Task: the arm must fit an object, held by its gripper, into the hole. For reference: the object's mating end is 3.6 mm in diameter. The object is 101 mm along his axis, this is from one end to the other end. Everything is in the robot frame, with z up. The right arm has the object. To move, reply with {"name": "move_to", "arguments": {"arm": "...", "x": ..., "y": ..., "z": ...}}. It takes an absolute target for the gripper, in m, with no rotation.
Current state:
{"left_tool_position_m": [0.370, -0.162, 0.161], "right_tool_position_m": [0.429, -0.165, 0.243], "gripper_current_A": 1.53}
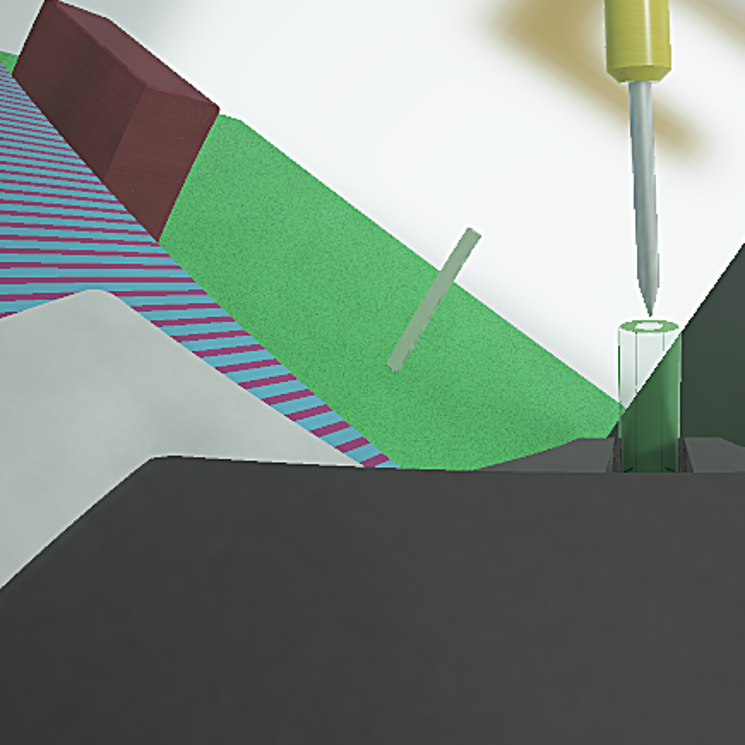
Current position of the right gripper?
[0.429, -0.165, 0.243]
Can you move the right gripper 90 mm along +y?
{"name": "move_to", "arguments": {"arm": "right", "x": 0.429, "y": -0.075, "z": 0.243}}
